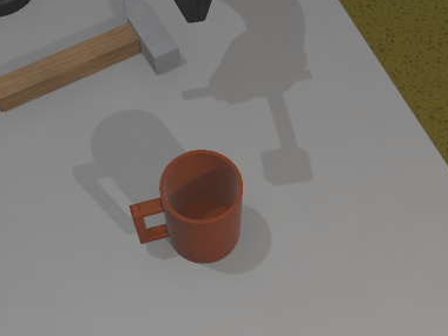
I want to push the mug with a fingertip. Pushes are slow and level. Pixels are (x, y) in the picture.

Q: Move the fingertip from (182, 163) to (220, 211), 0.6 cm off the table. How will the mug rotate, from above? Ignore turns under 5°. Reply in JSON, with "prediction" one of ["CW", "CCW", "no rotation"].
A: {"prediction": "CW"}
